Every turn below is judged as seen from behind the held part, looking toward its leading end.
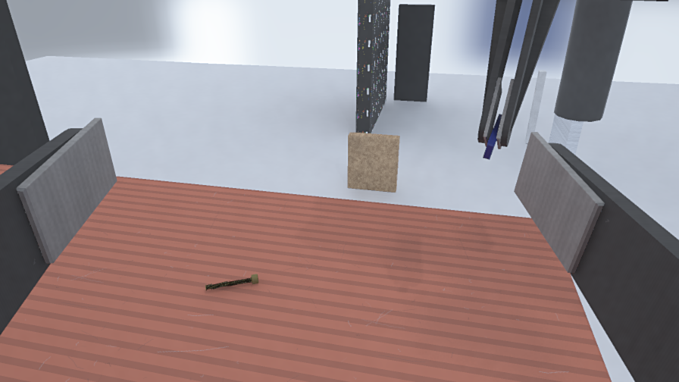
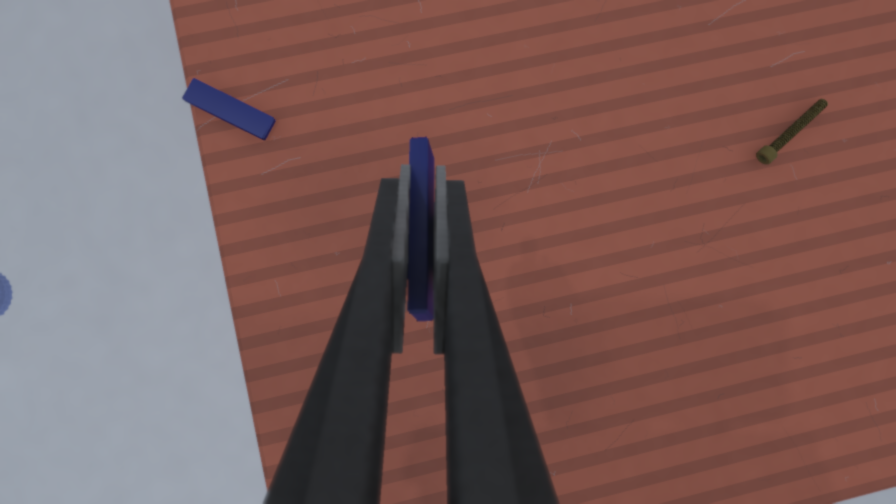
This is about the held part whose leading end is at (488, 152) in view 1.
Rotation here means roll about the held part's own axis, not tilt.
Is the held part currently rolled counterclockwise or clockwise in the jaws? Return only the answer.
Counterclockwise
